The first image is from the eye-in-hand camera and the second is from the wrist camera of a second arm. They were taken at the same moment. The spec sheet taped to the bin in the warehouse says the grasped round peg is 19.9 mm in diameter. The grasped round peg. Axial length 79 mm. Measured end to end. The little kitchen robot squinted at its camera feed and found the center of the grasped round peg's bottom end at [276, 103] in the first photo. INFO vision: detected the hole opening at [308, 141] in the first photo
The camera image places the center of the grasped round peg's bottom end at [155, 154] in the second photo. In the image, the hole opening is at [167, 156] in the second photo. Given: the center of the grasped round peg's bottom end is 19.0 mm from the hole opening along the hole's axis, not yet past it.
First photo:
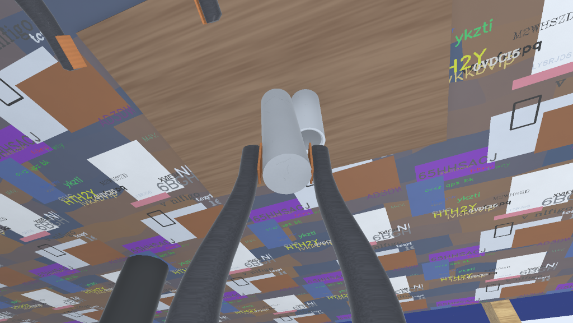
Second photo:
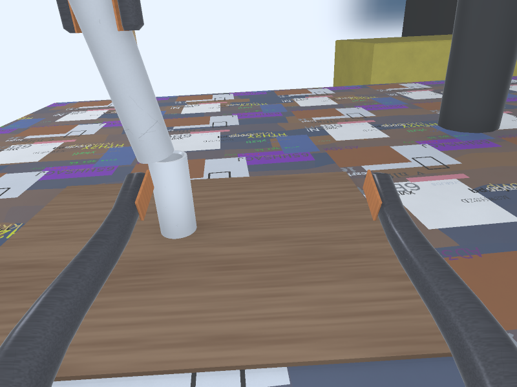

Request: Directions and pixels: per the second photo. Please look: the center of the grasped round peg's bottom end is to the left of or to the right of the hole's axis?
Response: Left
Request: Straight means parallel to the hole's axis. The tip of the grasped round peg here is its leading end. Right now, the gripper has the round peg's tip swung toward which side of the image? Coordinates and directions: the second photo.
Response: Right
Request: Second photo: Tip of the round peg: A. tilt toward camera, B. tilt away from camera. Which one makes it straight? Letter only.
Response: A
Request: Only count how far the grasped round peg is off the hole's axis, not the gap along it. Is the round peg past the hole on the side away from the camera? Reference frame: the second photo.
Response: No
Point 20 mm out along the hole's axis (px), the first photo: [310, 158]
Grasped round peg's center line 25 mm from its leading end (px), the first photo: [279, 119]
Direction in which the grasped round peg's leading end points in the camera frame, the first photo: [-0.08, -0.53, 0.84]
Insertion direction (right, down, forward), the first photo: [0.00, -0.69, 0.72]
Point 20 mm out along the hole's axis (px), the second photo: [162, 127]
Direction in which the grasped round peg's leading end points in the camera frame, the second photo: [0.18, 0.81, 0.56]
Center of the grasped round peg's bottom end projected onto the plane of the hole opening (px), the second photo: [161, 186]
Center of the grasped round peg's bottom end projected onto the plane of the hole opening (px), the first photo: [277, 88]
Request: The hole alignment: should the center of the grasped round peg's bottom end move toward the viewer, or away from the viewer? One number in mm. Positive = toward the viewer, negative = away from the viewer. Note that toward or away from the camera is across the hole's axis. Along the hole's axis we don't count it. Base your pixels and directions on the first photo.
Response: -47
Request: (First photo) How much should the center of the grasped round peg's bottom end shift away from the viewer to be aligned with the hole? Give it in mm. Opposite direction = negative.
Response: 47
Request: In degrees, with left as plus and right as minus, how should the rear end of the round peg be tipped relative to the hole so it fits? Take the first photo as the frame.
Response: +5°
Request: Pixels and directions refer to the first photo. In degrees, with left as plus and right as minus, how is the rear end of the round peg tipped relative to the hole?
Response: -5°
